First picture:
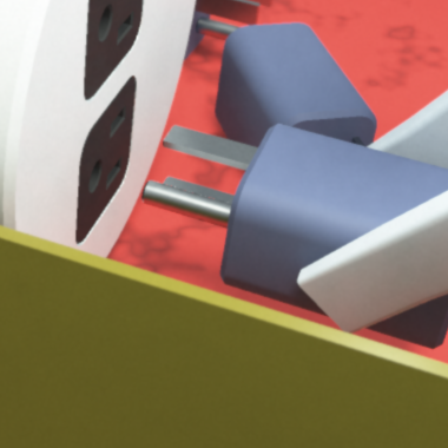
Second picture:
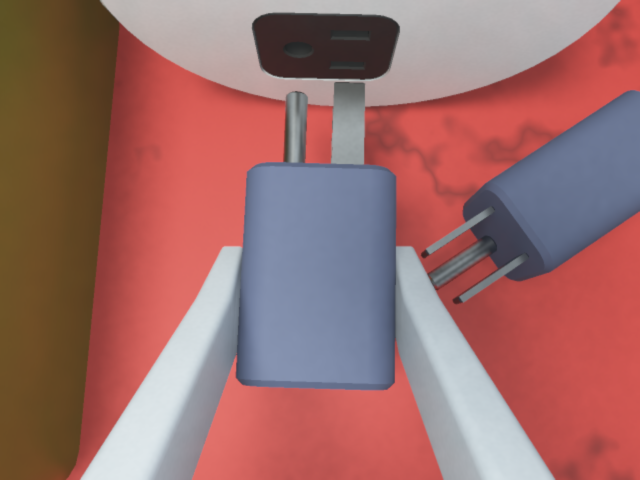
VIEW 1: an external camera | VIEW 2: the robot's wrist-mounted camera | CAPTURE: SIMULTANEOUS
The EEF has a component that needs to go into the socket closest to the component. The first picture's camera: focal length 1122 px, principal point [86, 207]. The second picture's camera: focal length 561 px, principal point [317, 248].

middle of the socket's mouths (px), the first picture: [106, 160]
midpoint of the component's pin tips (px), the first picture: [155, 174]
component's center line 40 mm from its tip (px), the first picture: [354, 232]
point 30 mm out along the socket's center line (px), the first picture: [251, 201]
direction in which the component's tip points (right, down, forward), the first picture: [-0.92, -0.28, 0.28]
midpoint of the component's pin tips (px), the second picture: [324, 95]
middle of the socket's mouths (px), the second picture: [325, 50]
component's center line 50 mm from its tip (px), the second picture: [316, 330]
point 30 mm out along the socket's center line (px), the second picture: [322, 183]
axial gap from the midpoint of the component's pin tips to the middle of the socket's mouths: 10.4 mm
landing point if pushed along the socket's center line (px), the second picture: [325, 51]
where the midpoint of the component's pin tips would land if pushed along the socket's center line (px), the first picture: [106, 161]
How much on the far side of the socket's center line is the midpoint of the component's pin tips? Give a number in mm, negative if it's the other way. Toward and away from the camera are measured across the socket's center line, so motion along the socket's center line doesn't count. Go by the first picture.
0.1
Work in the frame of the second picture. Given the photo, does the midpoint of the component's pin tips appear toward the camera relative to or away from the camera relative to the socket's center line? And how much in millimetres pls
away, 0.2 mm
